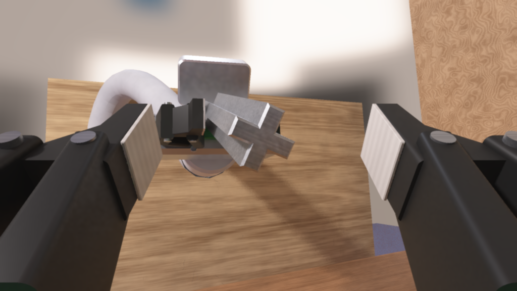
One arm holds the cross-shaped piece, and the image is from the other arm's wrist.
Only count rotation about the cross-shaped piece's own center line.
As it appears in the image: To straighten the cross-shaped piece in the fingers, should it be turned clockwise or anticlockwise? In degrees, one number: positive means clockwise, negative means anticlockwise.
-22
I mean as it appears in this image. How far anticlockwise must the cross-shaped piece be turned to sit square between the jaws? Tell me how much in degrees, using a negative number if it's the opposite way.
22
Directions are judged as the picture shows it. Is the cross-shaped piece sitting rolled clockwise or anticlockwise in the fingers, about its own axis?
clockwise
